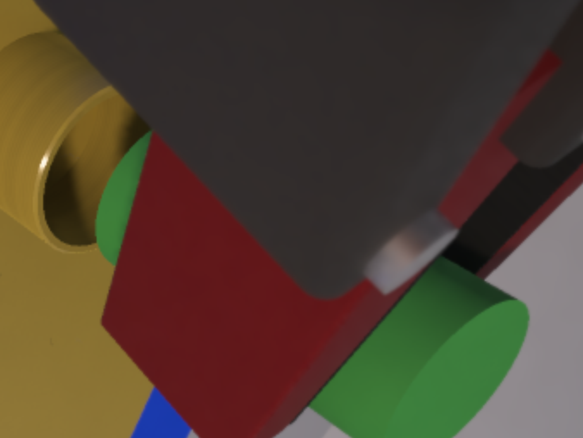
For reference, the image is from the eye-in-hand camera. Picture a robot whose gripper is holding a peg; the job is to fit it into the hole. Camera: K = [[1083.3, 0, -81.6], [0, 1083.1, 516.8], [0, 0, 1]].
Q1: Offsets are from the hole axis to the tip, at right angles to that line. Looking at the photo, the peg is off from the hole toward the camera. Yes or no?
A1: No
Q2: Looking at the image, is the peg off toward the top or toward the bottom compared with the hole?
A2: It's off toward the top of the image.
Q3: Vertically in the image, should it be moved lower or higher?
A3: Lower
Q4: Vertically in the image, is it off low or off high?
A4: High
